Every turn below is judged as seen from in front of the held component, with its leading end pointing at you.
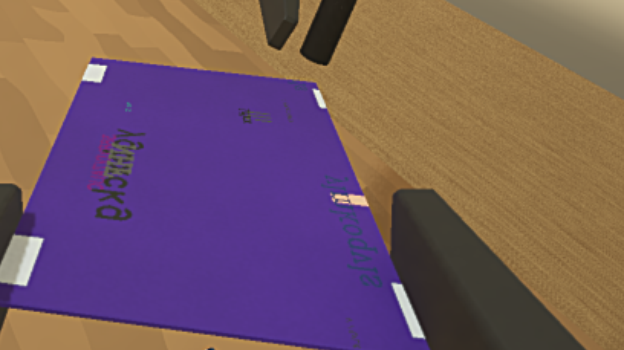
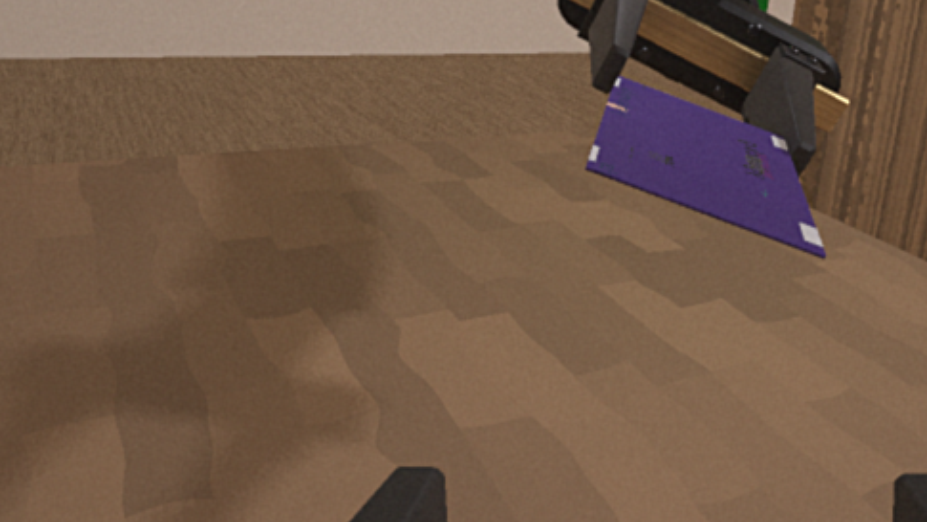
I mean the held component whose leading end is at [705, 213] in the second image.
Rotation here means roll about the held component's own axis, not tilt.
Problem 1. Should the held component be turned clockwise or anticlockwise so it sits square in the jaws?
Clockwise
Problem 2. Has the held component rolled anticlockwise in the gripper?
Yes
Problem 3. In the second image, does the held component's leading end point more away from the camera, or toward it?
Toward
